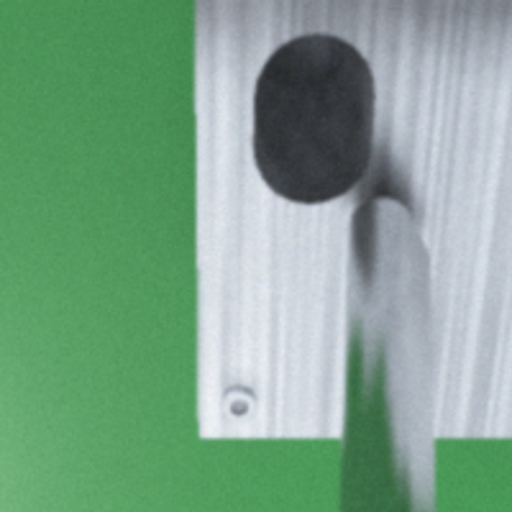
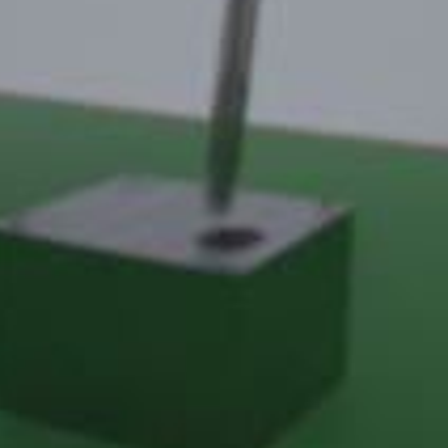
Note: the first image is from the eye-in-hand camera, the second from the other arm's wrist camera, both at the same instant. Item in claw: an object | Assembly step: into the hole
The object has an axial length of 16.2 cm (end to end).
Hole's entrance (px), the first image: (313, 122)
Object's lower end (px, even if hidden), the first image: (389, 228)
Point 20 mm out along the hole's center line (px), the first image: (320, 198)
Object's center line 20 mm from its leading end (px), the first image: (388, 323)
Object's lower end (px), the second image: (216, 212)
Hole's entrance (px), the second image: (230, 238)
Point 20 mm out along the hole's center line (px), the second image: (232, 155)
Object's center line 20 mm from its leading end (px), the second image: (226, 132)
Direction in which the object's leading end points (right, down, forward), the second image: [-0.12, 0.99, 0.04]
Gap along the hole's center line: 2.2 mm
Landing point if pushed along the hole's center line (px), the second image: (216, 221)
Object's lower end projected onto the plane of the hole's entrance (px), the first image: (387, 220)
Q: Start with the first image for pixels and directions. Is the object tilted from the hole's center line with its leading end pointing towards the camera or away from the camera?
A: Towards
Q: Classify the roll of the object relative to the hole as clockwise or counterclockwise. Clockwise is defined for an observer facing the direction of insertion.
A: Counterclockwise
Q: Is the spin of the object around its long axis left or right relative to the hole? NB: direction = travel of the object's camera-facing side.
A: Left
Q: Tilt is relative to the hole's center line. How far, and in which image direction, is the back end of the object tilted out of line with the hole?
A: 5° to the left
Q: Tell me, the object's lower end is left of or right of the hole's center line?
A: Right
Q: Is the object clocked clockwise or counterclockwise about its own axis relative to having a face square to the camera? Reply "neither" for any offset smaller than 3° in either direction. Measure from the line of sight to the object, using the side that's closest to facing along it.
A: Counterclockwise
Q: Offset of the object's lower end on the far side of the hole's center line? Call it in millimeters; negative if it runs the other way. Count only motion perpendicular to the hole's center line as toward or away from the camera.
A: 13.5
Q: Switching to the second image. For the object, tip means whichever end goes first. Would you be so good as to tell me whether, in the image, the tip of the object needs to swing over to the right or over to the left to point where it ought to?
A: It needs to swing 6° over to the right.
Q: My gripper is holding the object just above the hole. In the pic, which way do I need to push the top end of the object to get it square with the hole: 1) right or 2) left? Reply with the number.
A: 2
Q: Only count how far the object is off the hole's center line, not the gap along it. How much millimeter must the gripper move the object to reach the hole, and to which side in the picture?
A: 3.4 mm to the right
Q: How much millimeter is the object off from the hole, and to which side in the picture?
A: 3.4 mm to the left
